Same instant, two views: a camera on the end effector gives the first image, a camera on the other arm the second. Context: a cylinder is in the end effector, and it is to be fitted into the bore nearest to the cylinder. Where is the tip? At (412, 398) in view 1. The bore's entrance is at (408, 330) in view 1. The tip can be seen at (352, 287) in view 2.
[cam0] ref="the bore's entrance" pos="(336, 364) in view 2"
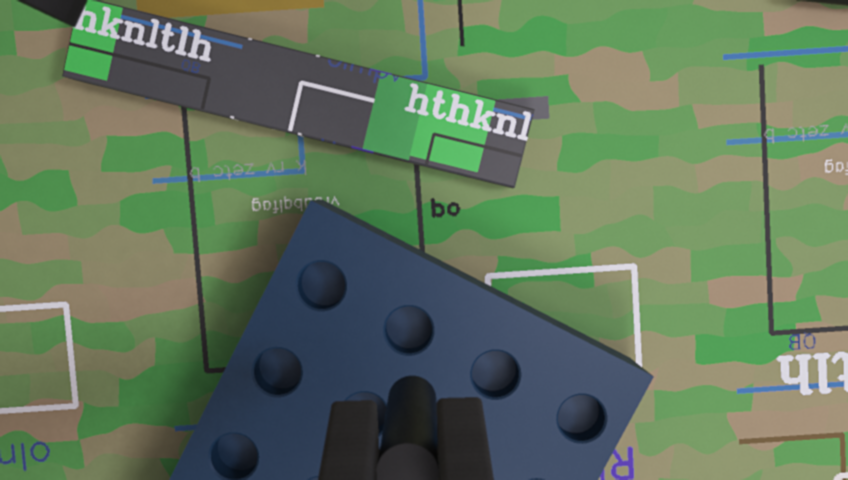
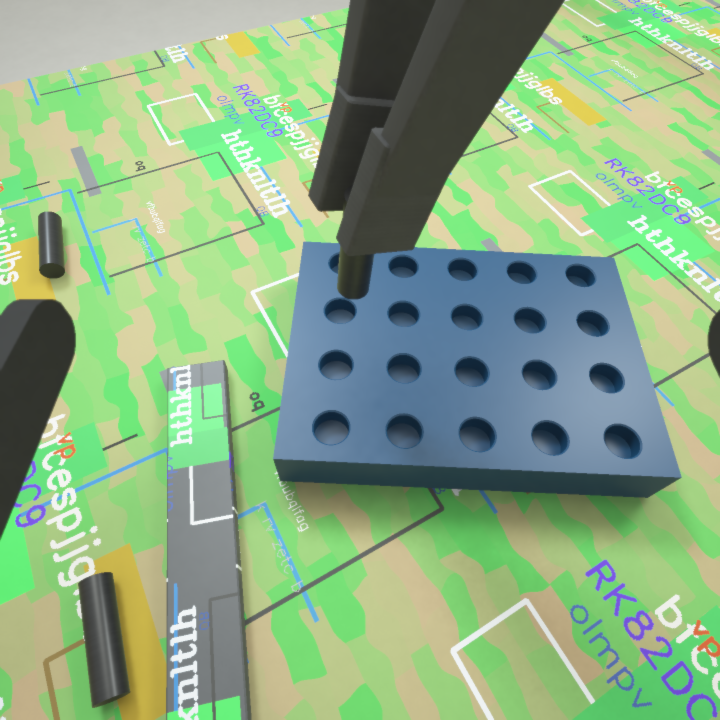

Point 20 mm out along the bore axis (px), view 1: (407, 343)
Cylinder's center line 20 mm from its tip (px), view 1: (410, 429)
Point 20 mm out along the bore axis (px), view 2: (335, 339)
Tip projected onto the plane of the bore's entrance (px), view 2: (351, 355)
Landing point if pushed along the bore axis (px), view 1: (414, 356)
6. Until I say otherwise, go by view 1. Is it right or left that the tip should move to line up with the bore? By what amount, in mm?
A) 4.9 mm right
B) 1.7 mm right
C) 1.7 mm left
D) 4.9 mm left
C
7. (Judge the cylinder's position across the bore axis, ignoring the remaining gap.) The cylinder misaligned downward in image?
Yes
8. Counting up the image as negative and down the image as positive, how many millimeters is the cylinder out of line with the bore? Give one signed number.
+8.3 mm
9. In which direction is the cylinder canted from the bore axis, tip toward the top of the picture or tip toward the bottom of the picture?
Up
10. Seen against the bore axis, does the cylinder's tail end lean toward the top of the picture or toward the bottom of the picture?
Down
